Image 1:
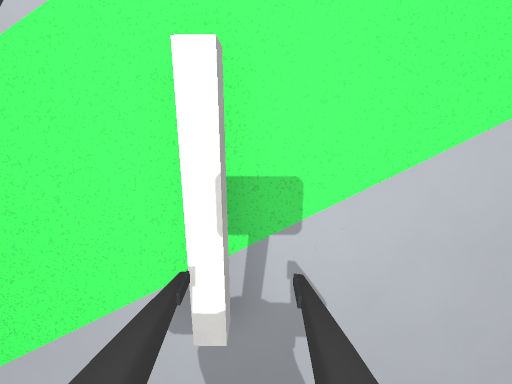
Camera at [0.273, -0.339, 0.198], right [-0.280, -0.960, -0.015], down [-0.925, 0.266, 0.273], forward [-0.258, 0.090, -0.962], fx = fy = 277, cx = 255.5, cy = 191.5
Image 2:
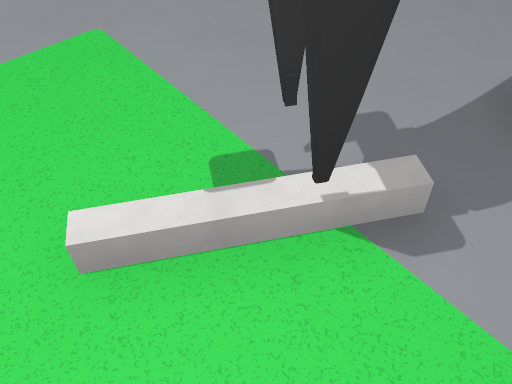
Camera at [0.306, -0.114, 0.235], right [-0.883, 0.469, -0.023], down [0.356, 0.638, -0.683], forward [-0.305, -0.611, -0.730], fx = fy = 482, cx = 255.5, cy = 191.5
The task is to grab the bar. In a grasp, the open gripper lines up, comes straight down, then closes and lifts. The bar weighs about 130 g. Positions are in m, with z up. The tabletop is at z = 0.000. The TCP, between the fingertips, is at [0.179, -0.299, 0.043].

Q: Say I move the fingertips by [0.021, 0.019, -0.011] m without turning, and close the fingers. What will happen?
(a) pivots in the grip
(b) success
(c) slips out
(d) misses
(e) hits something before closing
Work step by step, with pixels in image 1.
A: Open fingertips: [156, 247] and [255, 249]
Their height above the table: 0.032 m
Way in: clear.
Between the pads: nothing. They close 0.005 m short of it.
Answer: d

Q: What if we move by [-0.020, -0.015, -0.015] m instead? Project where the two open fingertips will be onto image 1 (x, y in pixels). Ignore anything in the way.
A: [224, 283] and [317, 285]

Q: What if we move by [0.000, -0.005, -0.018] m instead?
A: [203, 259] and [297, 261]
